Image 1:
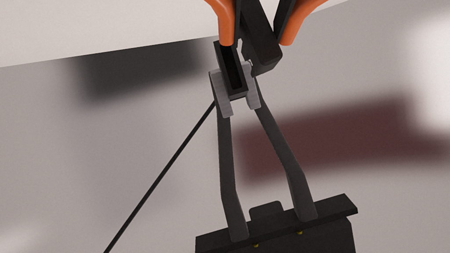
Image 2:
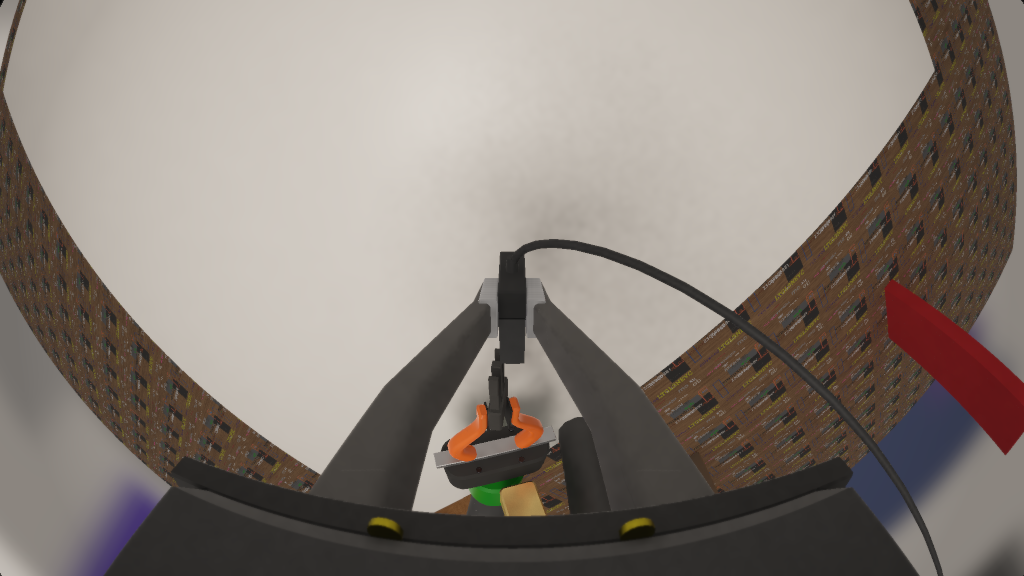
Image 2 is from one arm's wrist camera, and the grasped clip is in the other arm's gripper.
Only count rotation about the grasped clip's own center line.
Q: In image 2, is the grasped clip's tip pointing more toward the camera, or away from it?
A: Toward
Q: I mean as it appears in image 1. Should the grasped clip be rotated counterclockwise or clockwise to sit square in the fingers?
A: Clockwise
